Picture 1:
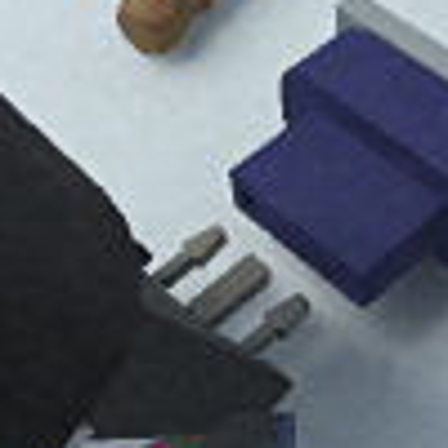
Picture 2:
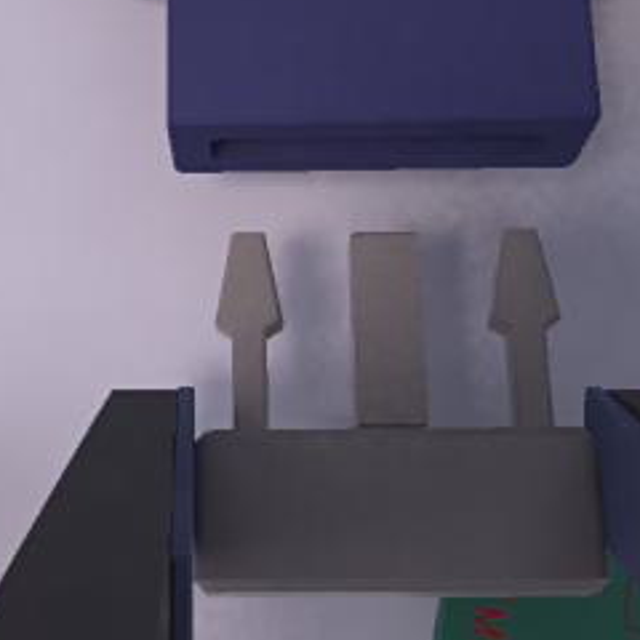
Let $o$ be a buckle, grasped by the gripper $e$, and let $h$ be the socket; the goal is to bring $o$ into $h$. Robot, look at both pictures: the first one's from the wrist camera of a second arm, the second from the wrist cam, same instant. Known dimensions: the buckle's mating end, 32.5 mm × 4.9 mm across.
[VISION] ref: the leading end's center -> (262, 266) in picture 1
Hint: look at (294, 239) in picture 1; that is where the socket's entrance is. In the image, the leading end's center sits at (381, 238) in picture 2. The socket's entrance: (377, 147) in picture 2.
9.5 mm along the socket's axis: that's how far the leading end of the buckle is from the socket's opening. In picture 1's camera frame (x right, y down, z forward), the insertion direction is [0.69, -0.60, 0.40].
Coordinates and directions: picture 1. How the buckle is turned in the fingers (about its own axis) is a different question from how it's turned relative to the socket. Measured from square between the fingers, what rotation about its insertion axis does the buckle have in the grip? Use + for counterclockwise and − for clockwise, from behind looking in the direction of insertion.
3°
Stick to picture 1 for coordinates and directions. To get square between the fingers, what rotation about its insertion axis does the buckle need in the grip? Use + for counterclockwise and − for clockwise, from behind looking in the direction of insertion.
-3°
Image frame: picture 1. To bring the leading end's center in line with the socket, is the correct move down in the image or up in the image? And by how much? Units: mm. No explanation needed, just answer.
0.1 mm up
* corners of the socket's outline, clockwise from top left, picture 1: (241, 191), (348, 276), (349, 290), (244, 206)
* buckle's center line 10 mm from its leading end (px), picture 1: (227, 294)
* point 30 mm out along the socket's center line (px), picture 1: (190, 325)
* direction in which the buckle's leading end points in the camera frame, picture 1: [0.69, -0.60, 0.41]
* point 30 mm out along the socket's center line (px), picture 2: (391, 449)
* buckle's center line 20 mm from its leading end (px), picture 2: (391, 443)
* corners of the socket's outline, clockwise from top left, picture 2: (209, 139), (552, 133), (541, 154), (211, 160)
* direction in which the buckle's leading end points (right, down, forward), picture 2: [0.00, -0.94, 0.34]
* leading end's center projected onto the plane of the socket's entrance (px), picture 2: (377, 147)
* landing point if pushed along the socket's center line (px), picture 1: (294, 240)
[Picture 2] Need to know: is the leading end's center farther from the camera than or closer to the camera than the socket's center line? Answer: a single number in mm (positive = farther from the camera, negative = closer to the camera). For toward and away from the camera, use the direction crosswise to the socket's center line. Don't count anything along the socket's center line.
+0.2
